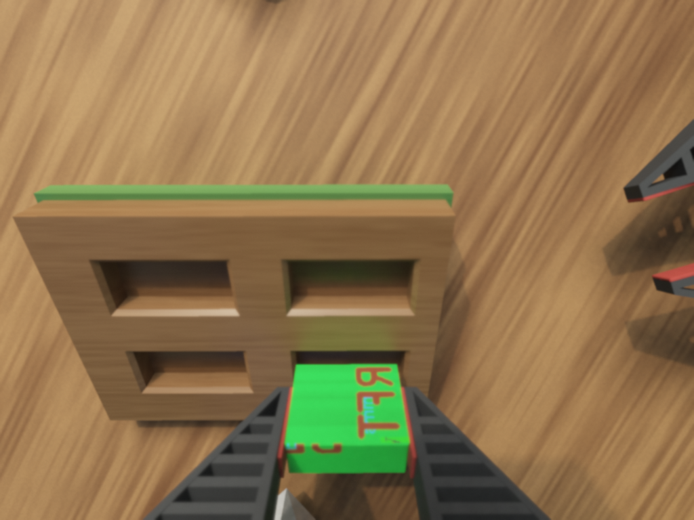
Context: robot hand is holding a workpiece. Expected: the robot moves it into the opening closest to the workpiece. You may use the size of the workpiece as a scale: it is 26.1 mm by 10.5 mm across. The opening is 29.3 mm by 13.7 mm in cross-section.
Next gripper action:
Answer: It's lined up and straight, so guide it straight in.
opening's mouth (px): (350, 372)
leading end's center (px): (346, 378)
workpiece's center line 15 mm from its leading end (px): (347, 427)
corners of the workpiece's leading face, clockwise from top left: (296, 364), (396, 363), (393, 391), (299, 391)
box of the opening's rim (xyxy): [294, 353, 406, 390]
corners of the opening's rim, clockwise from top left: (294, 354), (406, 353), (402, 389), (298, 390)
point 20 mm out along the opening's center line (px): (351, 439)
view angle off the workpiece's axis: 48°
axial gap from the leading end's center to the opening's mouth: 2.0 mm
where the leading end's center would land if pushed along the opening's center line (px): (346, 372)
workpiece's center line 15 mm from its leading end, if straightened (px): (346, 427)
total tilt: 0°
